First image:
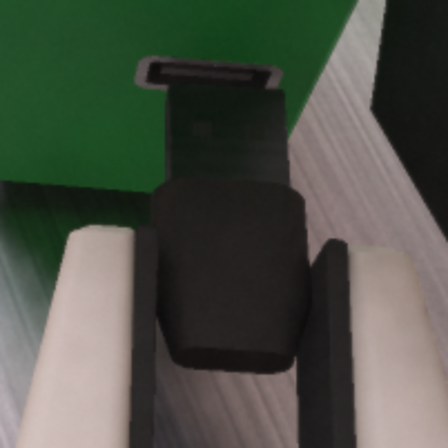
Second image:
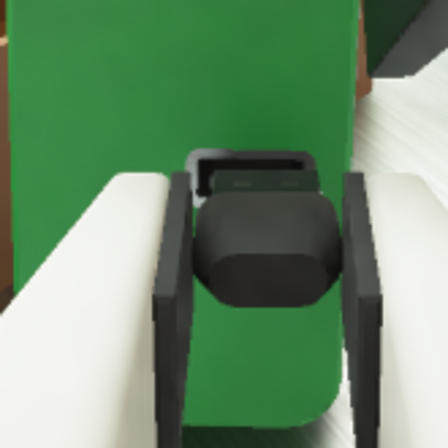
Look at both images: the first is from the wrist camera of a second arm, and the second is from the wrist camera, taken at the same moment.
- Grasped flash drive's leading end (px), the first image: (223, 95)
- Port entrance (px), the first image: (207, 76)
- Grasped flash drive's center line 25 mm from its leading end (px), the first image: (230, 317)
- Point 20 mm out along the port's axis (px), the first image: (206, 257)
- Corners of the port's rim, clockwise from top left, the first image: (150, 60), (272, 70), (263, 92), (144, 83)
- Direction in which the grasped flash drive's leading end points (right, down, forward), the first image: [0.08, -0.80, 0.59]
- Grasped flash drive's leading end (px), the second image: (265, 188)
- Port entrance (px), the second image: (250, 179)
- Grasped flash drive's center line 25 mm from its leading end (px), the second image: (268, 264)
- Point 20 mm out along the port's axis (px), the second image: (248, 258)
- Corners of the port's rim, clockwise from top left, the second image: (196, 157), (306, 159), (304, 200), (196, 198)
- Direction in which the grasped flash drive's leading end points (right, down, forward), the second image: [-0.01, -0.15, 0.99]
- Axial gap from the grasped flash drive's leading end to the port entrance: 0.20 cm
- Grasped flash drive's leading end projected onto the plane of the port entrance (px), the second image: (265, 181)
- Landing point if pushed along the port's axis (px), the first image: (223, 79)
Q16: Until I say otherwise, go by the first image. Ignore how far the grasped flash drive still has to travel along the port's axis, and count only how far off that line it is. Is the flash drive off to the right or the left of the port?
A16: It's off to the right.
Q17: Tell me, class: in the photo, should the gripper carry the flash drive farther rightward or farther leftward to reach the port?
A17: It should carry it farther leftward.
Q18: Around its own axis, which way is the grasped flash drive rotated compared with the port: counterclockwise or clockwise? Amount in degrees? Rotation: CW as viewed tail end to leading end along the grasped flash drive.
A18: Counterclockwise, 1 degree
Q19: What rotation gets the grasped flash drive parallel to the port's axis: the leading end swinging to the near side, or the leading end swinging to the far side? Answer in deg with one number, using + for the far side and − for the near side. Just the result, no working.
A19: -7
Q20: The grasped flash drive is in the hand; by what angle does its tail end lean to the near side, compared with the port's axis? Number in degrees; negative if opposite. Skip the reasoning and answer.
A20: 7
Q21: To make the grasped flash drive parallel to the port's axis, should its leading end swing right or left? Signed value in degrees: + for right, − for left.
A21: 1
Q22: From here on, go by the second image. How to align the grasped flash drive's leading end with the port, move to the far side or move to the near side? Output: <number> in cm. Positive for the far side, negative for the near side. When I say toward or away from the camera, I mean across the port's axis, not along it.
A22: -0.02
